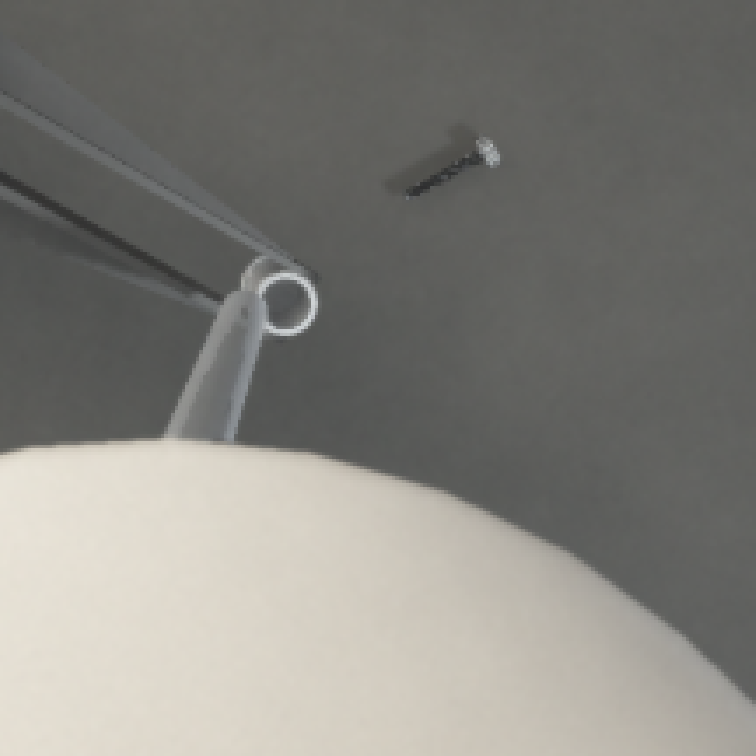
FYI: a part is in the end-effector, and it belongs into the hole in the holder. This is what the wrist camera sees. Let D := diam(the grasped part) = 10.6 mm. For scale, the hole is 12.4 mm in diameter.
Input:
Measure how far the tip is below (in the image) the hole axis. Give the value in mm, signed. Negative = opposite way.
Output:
-1
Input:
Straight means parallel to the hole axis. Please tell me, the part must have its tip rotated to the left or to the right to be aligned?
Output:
To the left.
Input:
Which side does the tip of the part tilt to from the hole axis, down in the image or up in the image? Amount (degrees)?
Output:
up, 6°
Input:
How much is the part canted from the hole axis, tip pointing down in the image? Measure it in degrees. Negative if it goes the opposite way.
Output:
-6
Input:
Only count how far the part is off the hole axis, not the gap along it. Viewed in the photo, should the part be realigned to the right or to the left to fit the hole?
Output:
Right
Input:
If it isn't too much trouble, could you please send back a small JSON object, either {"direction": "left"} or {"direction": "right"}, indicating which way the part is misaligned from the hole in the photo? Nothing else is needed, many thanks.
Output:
{"direction": "left"}
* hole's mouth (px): (285, 303)
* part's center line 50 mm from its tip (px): (221, 377)
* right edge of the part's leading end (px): (268, 312)
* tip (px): (244, 312)
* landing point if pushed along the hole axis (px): (240, 301)
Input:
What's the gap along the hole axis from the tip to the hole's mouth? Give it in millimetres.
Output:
Hard to tell when looking along the axis: probably 0 to 31 mm. A side view would help.
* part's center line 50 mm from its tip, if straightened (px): (258, 350)
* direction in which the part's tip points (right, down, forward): [0.12, -0.16, 0.98]
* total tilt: 10°
